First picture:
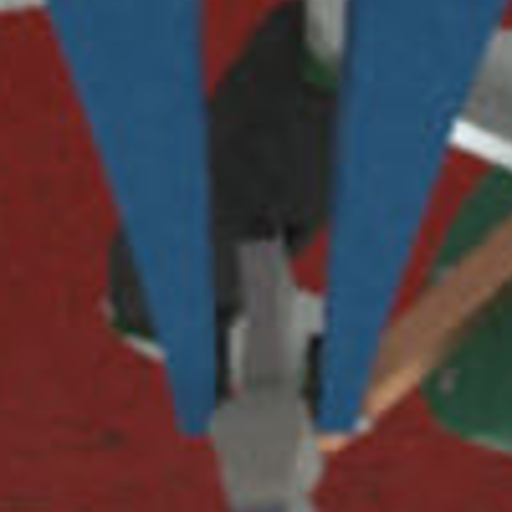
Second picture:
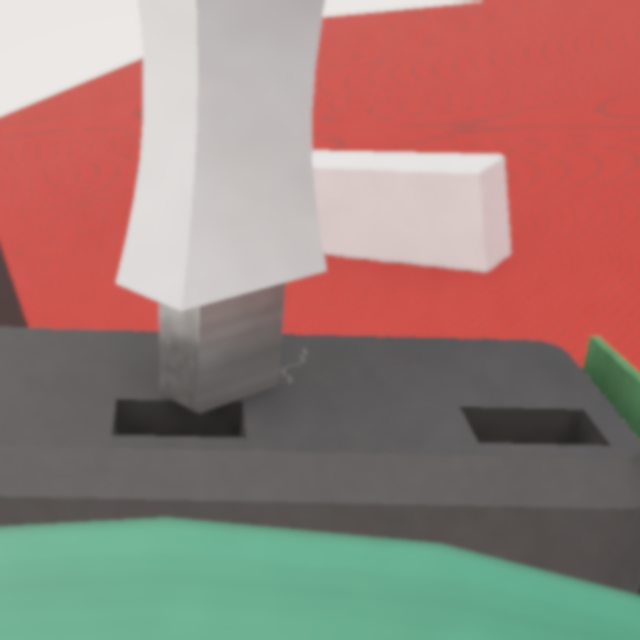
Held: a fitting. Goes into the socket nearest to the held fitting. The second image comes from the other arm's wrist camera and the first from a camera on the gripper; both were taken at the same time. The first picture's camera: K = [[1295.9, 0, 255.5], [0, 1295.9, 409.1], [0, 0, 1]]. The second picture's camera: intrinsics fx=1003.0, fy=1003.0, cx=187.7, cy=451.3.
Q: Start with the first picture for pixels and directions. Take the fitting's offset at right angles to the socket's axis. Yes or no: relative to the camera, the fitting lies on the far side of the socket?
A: No

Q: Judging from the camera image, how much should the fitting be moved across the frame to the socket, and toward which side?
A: 1.9 mm toward the right

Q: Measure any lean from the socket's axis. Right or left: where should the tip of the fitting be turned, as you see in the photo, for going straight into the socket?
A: left

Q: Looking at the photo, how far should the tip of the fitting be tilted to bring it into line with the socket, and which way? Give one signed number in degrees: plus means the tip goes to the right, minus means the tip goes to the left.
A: -2°

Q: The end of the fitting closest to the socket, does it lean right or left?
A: It leans right.

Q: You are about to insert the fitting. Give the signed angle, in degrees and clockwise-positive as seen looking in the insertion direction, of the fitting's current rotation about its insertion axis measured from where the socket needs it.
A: -40°

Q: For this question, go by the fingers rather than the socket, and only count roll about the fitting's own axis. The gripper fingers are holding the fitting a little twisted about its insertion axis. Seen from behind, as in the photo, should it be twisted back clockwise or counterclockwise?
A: Clockwise
